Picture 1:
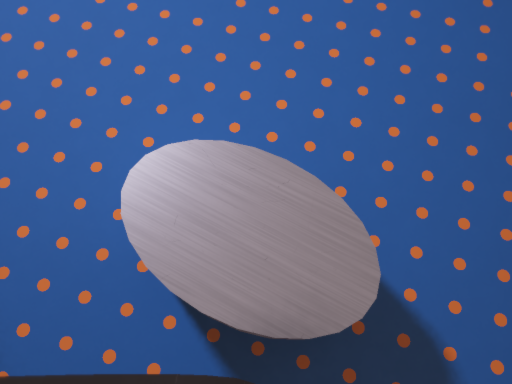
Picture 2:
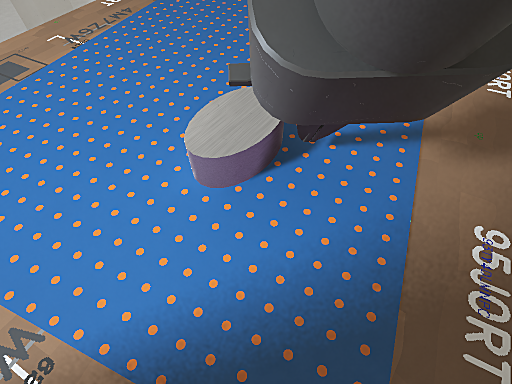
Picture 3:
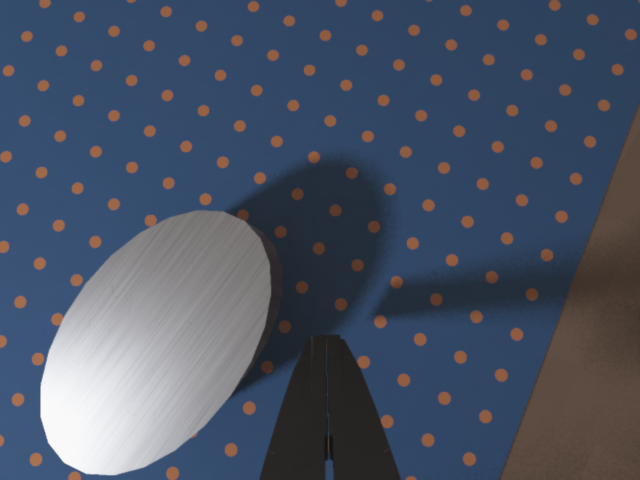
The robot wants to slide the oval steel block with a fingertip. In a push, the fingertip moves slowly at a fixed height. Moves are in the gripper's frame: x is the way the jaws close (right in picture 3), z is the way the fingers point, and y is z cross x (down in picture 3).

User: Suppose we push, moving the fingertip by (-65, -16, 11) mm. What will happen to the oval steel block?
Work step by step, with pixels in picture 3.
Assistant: The push goes from (326, 346) to (164, 300).
In picture 3, it goes mostly left.
The center of mass is at (177, 330).
The push's line passes above the center of mass.
Pushing left, above the center of mass, turns it counterclockwise.
Answer: It slides, and turns counterclockwise by about 15° (seen from above).
